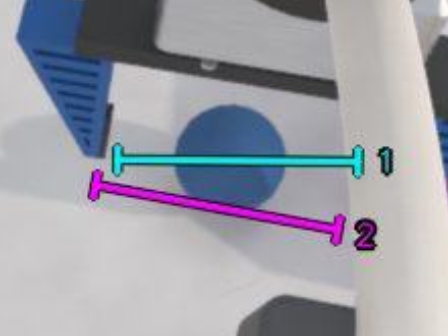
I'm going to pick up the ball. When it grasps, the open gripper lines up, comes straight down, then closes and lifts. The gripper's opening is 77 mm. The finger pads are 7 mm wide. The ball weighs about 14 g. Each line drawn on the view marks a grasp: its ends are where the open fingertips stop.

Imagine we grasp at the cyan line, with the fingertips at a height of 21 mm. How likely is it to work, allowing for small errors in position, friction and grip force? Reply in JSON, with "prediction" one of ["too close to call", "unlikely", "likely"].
{"prediction": "likely"}
